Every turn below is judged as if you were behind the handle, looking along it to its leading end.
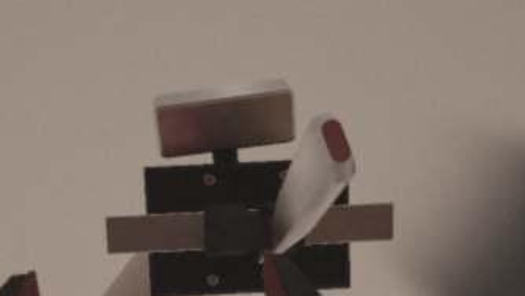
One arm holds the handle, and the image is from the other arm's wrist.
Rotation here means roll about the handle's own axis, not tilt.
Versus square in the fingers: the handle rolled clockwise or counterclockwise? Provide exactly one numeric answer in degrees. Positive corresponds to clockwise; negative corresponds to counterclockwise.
16
